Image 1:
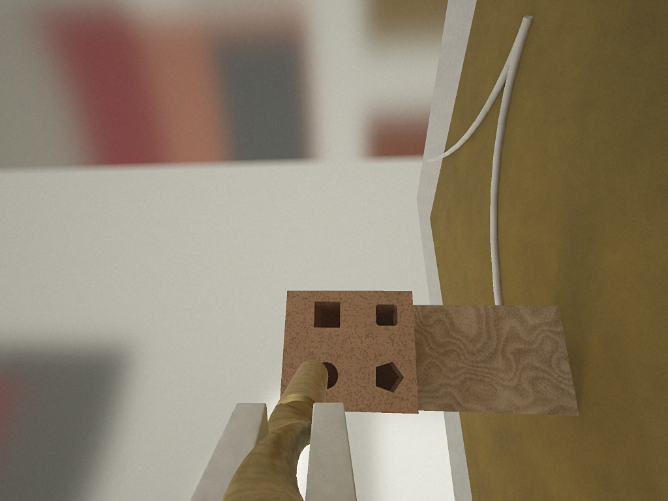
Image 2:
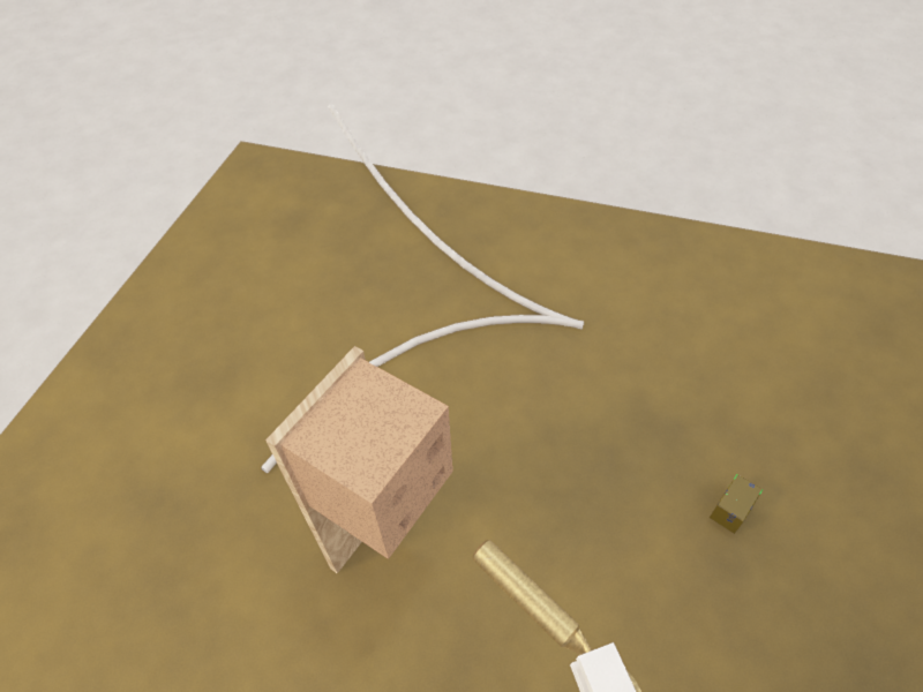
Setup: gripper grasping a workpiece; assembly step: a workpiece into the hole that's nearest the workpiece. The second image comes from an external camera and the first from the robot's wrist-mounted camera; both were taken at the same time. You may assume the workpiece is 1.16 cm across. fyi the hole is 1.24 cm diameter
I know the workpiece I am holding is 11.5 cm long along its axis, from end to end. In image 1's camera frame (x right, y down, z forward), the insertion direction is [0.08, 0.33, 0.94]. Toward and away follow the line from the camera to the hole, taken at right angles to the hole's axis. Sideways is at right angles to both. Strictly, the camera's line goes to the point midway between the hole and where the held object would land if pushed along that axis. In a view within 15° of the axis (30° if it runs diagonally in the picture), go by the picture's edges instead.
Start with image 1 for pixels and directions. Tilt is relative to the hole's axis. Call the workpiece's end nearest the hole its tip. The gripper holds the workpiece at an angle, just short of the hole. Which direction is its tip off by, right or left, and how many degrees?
Left, 4 degrees
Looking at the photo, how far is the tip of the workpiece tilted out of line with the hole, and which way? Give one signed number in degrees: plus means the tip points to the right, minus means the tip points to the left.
-4°
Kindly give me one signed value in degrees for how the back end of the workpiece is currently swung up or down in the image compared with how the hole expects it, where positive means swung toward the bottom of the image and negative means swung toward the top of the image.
+11°
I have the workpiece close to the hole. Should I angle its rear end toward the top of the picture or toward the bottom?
Top
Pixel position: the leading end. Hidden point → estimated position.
(312, 375)
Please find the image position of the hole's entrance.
(325, 375)
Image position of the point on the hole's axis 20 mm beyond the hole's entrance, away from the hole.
(320, 375)
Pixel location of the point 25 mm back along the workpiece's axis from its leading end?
(306, 392)
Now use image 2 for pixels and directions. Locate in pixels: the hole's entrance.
(398, 496)
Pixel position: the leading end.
(479, 548)
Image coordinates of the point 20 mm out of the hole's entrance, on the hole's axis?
(434, 519)
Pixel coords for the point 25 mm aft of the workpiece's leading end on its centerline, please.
(523, 590)
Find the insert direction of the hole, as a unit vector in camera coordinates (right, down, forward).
[-0.83, -0.43, 0.35]
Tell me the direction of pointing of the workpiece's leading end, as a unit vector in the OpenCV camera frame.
[-0.71, -0.59, 0.38]
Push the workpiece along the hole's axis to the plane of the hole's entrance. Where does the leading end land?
(398, 497)
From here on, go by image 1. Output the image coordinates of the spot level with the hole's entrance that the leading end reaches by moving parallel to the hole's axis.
(325, 375)
